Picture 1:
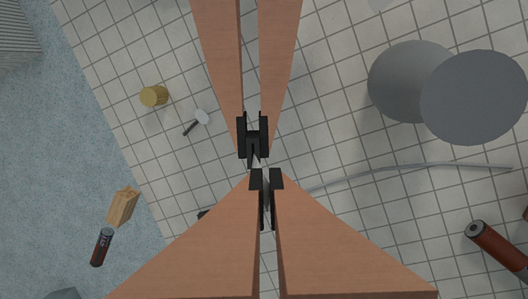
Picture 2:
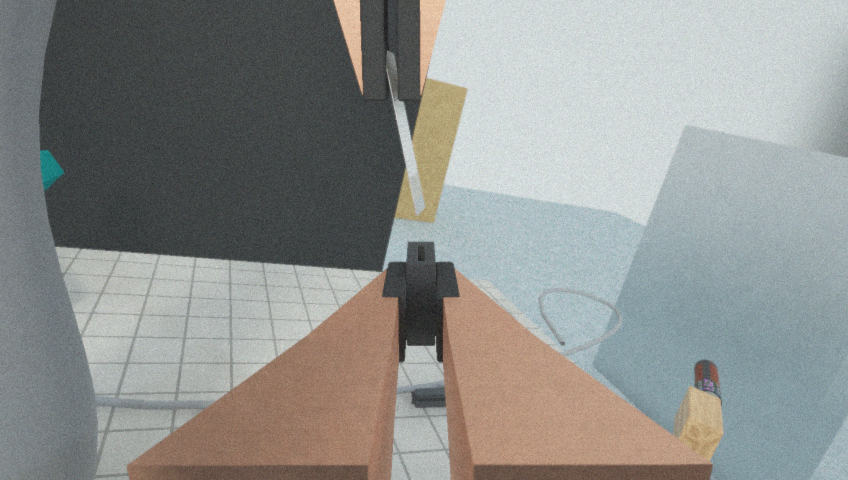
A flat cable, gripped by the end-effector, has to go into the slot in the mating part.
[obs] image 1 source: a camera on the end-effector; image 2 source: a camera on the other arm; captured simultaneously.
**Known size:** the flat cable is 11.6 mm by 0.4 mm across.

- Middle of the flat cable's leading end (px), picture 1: [252, 163]
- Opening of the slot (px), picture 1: [253, 154]
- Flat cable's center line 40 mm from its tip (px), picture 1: [268, 198]
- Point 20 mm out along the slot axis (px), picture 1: [252, 164]
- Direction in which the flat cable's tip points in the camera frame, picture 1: [-0.21, -0.34, 0.92]
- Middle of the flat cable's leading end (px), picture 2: [420, 211]
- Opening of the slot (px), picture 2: [420, 252]
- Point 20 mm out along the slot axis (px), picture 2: [420, 180]
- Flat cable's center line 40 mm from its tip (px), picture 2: [389, 59]
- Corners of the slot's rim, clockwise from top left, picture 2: [418, 244], [423, 244], [423, 260], [417, 260]
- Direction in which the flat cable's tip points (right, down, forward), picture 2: [0.20, 0.96, 0.21]
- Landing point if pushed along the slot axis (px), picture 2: [420, 249]
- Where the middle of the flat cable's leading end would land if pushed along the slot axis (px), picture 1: [253, 157]
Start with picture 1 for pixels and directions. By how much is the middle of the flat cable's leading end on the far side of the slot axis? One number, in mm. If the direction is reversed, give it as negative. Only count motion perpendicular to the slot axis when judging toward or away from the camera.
2.1
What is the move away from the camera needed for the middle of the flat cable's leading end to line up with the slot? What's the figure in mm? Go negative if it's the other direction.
-2.1
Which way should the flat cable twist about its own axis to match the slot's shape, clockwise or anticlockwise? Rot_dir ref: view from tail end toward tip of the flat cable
Anticlockwise
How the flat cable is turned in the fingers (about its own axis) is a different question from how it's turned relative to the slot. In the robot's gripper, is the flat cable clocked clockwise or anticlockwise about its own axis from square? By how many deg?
Clockwise, 10 degrees
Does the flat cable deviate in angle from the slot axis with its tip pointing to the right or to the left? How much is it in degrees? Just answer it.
Left, 12 degrees
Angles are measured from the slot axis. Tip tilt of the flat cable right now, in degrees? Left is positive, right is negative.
+12°
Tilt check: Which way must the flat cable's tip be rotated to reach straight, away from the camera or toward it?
The tip must be rotated 4° away from the camera.
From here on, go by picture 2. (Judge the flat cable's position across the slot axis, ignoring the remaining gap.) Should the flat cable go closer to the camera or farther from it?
Closer
